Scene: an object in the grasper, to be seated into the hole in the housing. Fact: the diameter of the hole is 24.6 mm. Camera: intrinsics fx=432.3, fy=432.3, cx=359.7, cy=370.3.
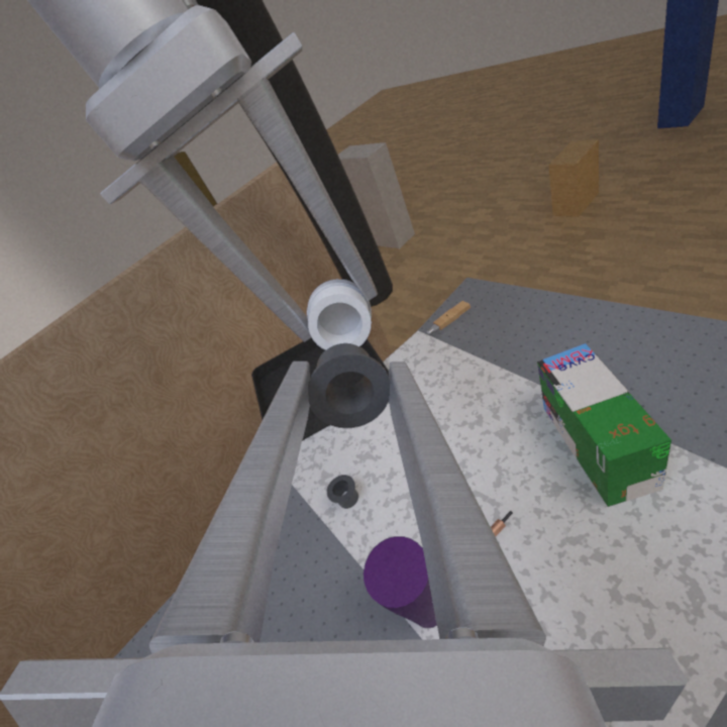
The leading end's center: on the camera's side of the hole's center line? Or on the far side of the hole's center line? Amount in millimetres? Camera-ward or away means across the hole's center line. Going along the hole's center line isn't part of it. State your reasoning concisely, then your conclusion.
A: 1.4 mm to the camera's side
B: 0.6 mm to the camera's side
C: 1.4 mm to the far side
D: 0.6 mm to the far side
Leading end at x=344, y=368, hole at x=339, y=324
Gap along the axis ≈ 50.9 mm
Pushed straight in, it lands at x=342, y=326
Its miss has a component of 2.5 px away from the camera
Scale that way ≈ 1.74 px/mm
Offset = 2.5 / 1.74 = 1.4 mm
Final answer: C
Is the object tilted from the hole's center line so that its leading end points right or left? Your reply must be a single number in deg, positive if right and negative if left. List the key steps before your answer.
Leading end at x=344, y=368
20 mm back along its center line: x=349, y=390
If it were straight, that would be at x=345, y=391
The difference has a component of 3.5 px right
At about 2.53 px/mm, that's 3.5 / 2.53 = 1.4 mm
Its rear end leans asin(1.4 / 20) = 4° that way, so its leading end points left
Final answer: -4
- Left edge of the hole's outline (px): x=316, y=325
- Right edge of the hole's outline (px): x=362, y=323
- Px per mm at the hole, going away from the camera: 1.7
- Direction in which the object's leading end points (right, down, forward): [-0.12, -0.43, 0.89]
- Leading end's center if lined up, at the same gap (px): x=341, y=365
